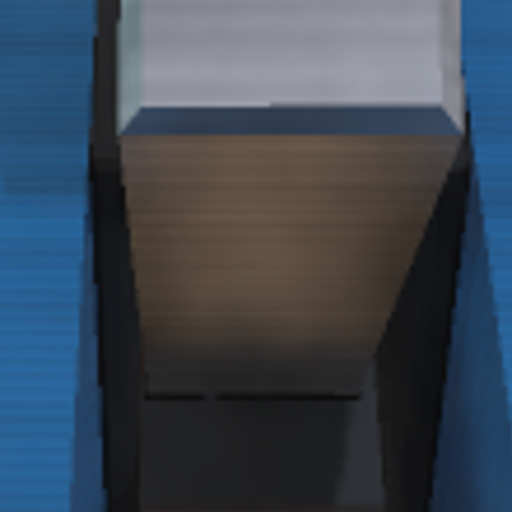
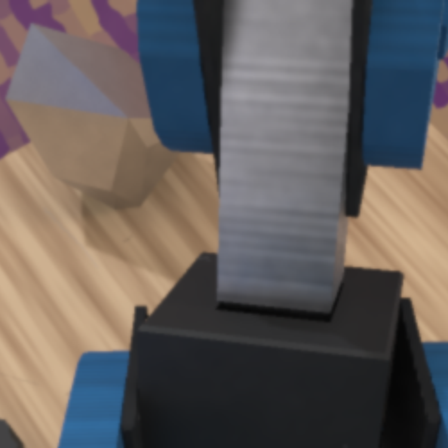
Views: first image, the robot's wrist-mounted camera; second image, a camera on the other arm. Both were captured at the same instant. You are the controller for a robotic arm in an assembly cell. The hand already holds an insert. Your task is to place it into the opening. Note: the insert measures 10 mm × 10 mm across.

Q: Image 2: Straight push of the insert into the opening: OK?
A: Yes. It's lined up and straight, so push it straight in.

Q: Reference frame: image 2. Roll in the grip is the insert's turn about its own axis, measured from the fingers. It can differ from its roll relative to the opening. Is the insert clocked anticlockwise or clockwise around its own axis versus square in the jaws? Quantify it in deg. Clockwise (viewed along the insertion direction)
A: 0.0 deg
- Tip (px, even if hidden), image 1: [251, 294]
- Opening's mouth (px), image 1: [251, 295]
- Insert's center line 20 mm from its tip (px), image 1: [264, 186]
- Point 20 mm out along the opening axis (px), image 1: [264, 187]
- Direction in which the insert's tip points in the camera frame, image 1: [0.04, 0.24, 0.97]
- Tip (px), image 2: [282, 294]
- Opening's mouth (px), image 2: [282, 295]
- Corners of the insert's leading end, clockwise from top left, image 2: [246, 274], [334, 283], [322, 316], [226, 306]
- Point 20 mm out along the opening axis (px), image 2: [296, 62]
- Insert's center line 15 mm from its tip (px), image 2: [292, 124]
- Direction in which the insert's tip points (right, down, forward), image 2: [-0.02, 0.87, 0.50]
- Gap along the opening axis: 0.2 mm
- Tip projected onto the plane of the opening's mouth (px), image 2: [282, 295]
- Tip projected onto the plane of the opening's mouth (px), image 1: [251, 295]

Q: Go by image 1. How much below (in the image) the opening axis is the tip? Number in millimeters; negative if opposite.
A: 0.0
